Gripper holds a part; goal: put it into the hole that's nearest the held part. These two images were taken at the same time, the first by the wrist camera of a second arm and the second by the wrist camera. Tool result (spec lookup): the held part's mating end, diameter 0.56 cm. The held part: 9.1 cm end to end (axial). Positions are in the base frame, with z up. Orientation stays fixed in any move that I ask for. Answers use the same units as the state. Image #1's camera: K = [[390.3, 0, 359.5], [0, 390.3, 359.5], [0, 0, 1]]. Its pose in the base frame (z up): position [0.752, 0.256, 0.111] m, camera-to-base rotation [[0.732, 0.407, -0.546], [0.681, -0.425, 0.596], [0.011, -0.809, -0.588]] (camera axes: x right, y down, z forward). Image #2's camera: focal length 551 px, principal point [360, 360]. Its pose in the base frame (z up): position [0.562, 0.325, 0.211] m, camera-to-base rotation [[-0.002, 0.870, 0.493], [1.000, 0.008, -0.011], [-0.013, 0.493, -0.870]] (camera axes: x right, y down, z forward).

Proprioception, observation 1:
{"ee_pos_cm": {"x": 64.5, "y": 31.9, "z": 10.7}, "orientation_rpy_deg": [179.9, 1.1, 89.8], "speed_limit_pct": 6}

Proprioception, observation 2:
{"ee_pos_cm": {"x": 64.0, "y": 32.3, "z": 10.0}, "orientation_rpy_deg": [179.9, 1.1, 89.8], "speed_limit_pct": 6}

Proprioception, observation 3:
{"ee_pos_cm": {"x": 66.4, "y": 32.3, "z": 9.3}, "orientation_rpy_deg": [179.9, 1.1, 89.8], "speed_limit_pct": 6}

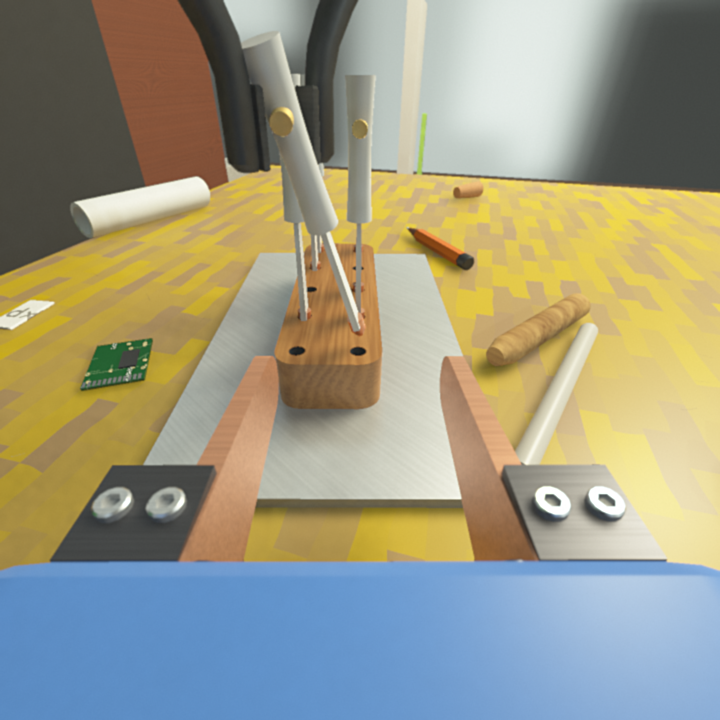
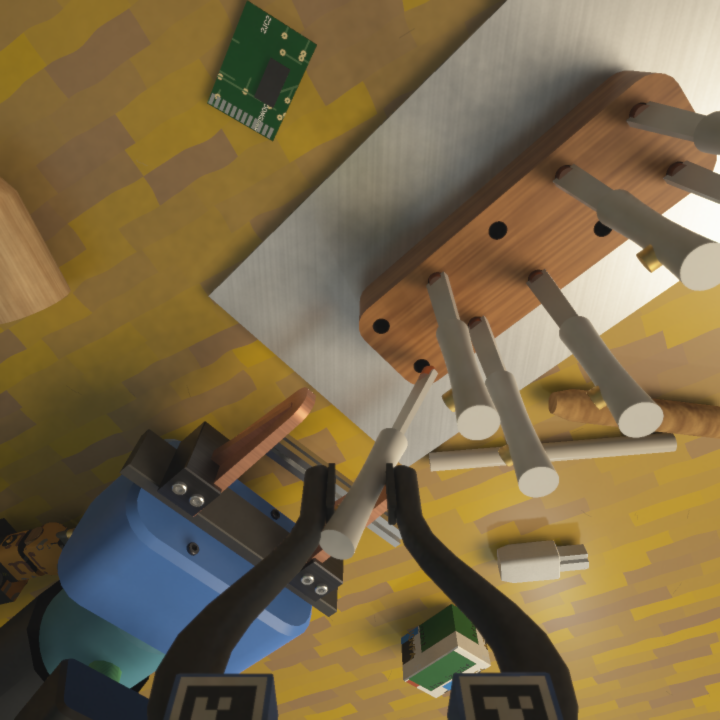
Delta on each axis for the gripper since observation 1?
{"x": 1.9, "y": 0.4, "z": -1.4}
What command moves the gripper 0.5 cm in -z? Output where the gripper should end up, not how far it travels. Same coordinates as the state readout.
{"x": 66.4, "y": 32.3, "z": 8.8}
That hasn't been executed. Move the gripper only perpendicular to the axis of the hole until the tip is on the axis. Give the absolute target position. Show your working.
Now at {"x": 66.4, "y": 32.3, "z": 9.3}
Move by {"x": 0.2, "y": -0.3, "z": 0.0}
x: 66.4 + 0.2 = 66.6
y: 32.3 - 0.3 = 32.0
z: 9.3 + 0.0 = 9.3
=> {"x": 66.6, "y": 32.0, "z": 9.3}
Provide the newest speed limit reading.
6%
